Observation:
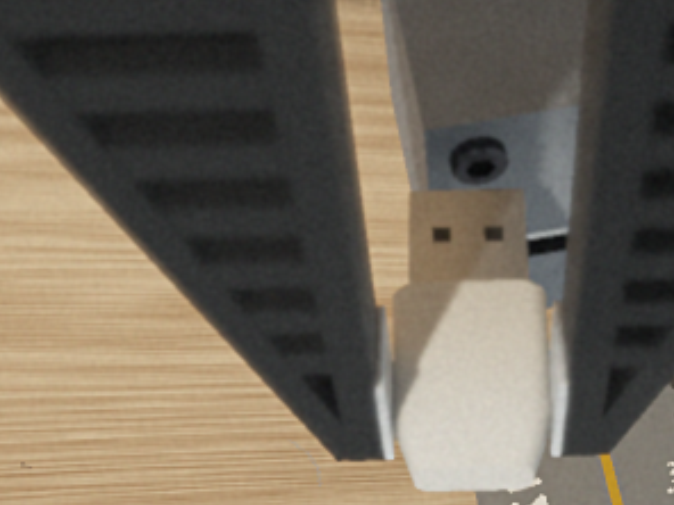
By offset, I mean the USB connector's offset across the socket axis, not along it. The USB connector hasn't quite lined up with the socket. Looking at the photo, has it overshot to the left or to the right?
It has overshot to the left.
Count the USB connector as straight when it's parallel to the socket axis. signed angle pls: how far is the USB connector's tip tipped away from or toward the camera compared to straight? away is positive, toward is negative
+2°
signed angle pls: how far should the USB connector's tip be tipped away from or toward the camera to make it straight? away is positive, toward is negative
-2°
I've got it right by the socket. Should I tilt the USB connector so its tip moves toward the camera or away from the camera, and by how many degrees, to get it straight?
Tip toward the camera, 2°
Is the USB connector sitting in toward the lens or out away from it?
in
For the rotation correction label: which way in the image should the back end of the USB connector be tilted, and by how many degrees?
Right, 9°
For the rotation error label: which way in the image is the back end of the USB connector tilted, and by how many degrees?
Left, 9°
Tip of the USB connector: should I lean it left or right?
Left.
